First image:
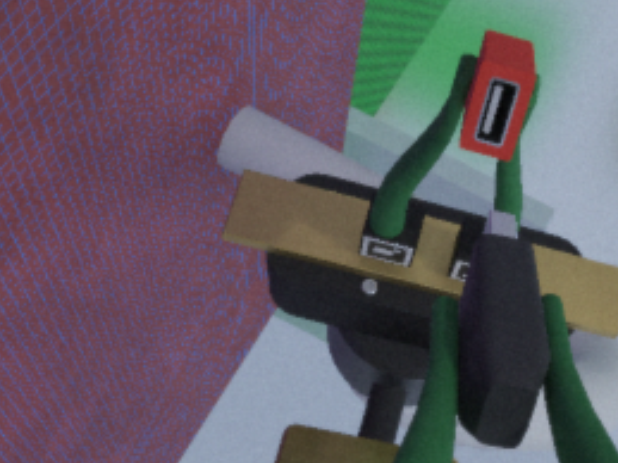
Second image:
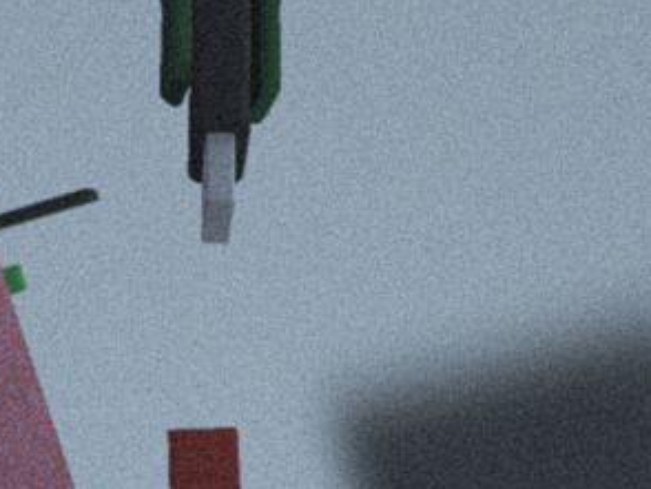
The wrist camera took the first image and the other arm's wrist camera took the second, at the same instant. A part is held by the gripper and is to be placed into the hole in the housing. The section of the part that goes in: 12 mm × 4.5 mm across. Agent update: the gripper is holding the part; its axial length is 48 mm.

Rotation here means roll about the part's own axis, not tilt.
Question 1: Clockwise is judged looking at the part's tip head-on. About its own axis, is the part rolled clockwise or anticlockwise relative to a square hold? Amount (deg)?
anticlockwise, 13.9°
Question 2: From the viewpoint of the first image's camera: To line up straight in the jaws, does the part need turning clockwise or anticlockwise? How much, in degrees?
anticlockwise, 13.9°
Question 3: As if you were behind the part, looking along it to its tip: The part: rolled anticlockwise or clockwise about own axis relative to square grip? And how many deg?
clockwise, 13.9°
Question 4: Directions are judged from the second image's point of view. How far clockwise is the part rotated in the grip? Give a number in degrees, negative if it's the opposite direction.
-13.9
